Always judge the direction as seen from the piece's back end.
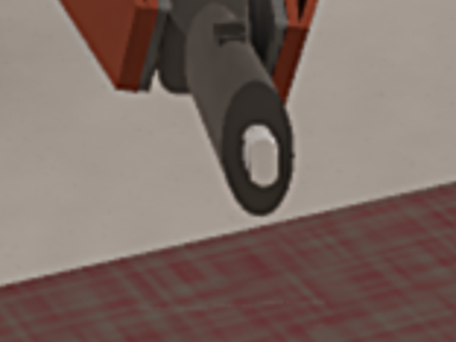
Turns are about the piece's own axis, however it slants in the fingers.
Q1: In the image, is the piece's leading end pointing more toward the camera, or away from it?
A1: toward
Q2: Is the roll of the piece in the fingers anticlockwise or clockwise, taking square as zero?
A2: clockwise
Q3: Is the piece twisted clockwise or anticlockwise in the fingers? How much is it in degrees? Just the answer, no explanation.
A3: 13 degrees clockwise
